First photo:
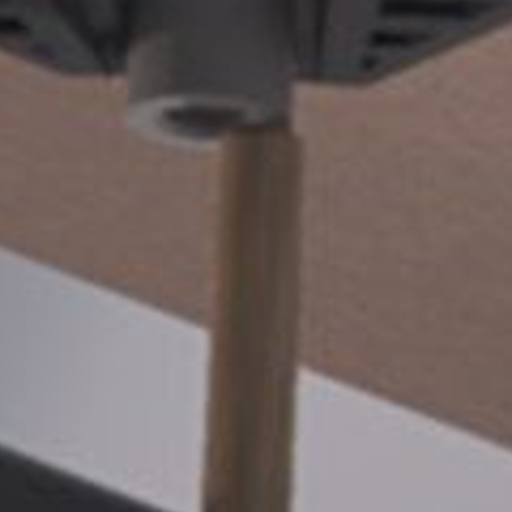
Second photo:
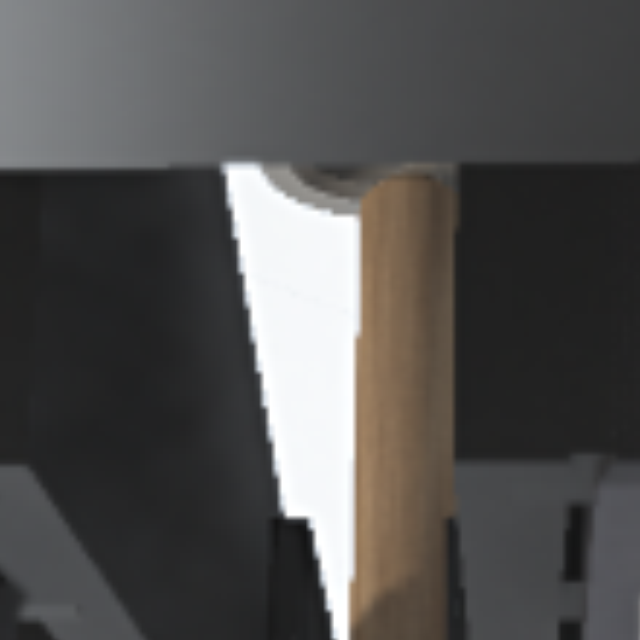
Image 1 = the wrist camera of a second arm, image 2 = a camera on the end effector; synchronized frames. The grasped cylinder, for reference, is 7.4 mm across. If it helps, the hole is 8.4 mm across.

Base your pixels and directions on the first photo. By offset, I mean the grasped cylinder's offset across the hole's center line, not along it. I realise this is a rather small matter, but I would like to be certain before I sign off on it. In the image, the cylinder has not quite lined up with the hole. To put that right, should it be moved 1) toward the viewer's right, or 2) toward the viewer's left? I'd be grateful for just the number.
2

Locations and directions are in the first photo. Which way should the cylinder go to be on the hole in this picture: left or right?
left
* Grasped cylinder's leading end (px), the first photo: (263, 130)
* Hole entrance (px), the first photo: (208, 123)
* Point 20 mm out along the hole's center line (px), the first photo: (195, 356)
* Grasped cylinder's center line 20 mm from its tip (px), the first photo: (253, 364)
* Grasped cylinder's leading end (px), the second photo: (412, 191)
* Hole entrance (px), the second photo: (361, 158)
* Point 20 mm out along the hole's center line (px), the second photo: (354, 424)
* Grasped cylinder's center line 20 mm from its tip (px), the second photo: (407, 452)
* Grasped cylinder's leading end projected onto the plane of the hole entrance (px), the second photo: (412, 185)
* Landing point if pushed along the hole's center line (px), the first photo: (263, 125)

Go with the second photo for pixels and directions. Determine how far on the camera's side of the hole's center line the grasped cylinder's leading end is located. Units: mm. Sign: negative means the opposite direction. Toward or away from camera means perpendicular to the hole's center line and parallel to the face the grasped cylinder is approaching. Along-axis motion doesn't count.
-3.1

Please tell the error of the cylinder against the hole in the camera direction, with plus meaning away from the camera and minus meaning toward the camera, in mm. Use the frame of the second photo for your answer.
+3.1 mm
